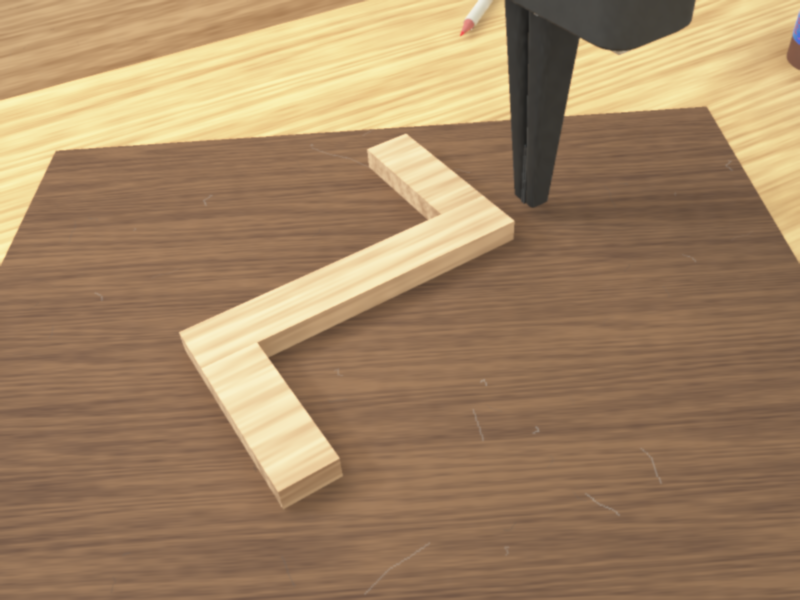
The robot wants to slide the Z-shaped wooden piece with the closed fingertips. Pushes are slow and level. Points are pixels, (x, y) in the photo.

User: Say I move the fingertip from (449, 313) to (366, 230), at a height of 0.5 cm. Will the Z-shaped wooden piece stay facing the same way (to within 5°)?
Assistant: No
